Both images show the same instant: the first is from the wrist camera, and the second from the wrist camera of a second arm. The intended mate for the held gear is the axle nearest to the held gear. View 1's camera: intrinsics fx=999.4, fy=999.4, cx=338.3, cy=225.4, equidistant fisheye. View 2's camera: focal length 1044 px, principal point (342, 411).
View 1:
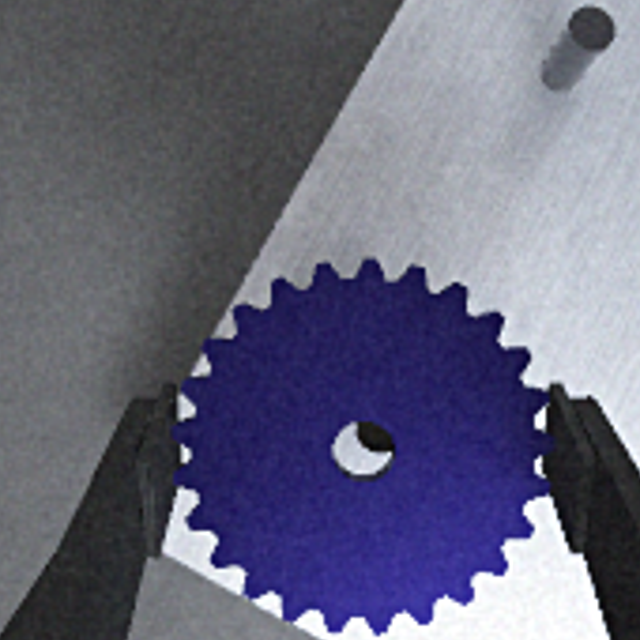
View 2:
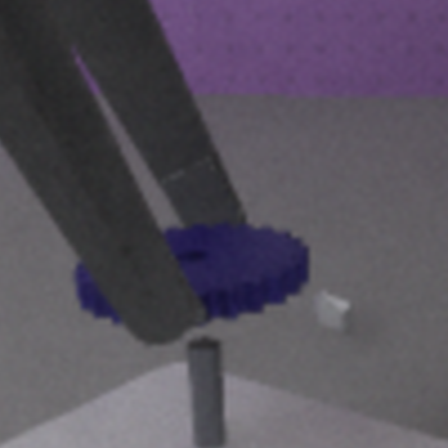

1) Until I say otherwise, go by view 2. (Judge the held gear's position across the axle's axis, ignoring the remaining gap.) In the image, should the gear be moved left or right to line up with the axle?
Right
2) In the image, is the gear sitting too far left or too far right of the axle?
Left
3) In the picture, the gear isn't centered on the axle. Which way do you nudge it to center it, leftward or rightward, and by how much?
Rightward, 1.0 mm
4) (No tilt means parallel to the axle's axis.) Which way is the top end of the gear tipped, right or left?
It's tipped left.
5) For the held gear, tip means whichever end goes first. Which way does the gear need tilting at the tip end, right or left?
Left
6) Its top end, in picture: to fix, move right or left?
right
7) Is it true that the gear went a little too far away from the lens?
Yes
